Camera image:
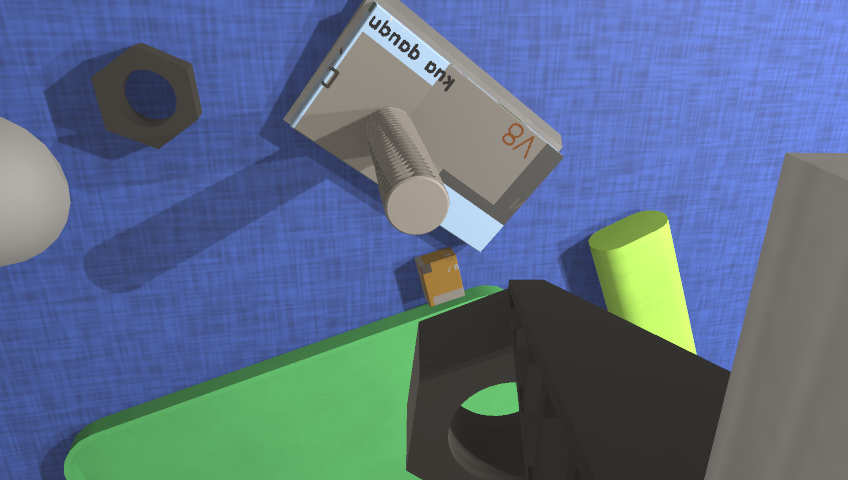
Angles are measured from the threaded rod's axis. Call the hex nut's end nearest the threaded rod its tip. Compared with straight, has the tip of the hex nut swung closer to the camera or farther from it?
farther

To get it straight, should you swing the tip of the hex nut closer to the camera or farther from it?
closer

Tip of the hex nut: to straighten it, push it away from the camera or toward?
Toward

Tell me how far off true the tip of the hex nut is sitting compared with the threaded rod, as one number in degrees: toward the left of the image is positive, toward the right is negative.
-6°

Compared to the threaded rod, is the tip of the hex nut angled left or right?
Right.

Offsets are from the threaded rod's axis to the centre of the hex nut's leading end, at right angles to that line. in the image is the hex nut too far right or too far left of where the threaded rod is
too far right

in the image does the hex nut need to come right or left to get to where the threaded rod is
left

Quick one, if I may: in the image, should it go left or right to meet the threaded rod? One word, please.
left
